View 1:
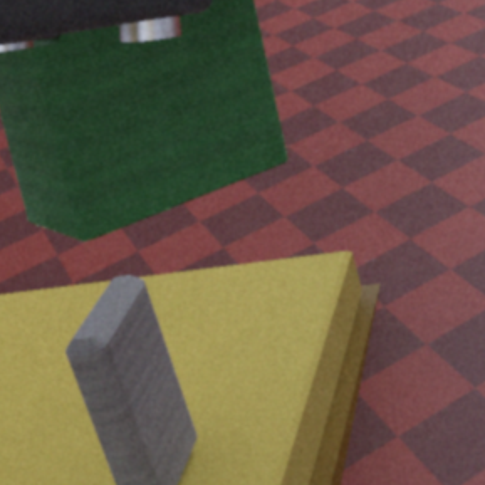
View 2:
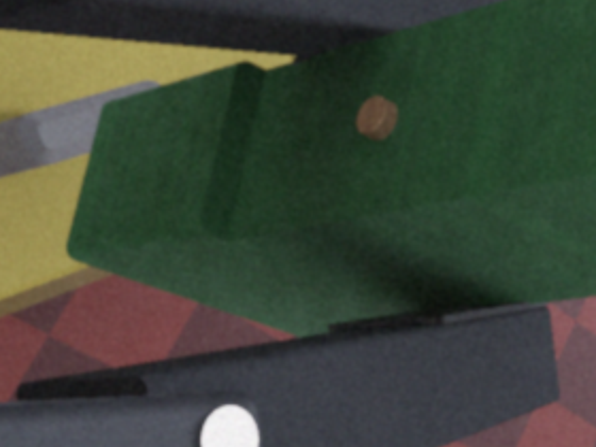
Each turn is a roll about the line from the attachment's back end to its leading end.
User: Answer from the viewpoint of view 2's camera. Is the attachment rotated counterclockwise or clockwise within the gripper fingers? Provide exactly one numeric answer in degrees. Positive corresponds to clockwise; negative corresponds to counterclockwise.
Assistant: 23.9
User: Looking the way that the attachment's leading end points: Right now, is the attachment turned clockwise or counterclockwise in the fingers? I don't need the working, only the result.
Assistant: Clockwise
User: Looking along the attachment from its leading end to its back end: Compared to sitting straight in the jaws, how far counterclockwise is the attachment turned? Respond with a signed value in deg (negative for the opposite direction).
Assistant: 23.9
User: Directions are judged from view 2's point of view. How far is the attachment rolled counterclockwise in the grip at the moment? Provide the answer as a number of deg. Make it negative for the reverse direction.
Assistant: -23.9
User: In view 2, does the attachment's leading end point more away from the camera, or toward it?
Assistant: Away
